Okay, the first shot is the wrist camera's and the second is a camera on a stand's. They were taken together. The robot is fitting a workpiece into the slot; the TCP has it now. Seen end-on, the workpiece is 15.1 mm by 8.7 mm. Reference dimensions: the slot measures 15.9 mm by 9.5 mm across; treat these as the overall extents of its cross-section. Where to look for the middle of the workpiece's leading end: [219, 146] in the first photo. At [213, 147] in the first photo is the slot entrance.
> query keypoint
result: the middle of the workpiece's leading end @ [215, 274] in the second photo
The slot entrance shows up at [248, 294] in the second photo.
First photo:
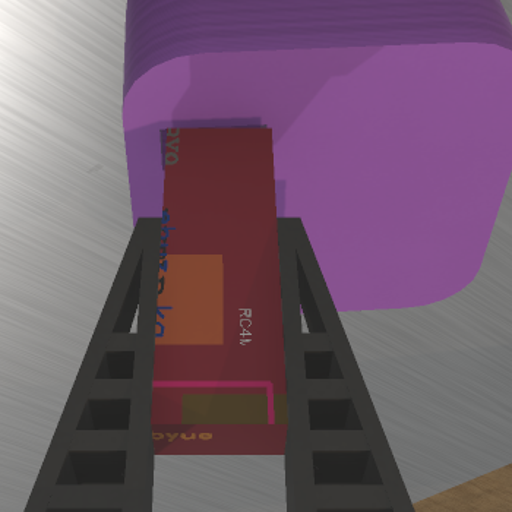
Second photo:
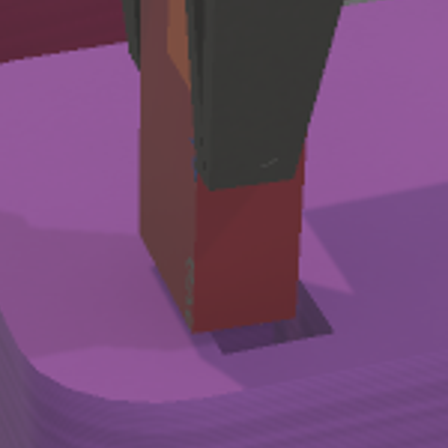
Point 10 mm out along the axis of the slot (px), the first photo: [217, 202]
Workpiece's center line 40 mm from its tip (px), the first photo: [219, 427]
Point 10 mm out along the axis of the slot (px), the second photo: [245, 186]
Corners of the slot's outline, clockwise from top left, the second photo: [165, 257], [272, 237], [335, 332], [223, 354]
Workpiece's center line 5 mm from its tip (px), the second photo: [217, 222]
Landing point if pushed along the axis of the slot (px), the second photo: [216, 295]
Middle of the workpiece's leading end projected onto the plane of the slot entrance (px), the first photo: [218, 136]

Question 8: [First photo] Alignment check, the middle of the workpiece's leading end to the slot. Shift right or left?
Left

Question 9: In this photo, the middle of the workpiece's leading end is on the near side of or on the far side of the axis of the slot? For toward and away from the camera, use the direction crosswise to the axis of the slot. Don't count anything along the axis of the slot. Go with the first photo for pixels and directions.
Near side

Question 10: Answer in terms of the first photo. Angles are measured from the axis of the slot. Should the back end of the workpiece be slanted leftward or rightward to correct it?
It should be slanted rightward.

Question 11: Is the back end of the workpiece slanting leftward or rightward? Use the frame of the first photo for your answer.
It slants leftward.

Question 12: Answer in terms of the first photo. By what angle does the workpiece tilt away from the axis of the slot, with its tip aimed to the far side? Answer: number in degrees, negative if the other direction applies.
-2.4

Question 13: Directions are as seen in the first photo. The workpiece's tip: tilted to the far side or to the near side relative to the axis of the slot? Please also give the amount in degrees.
Near side, 2.4 deg
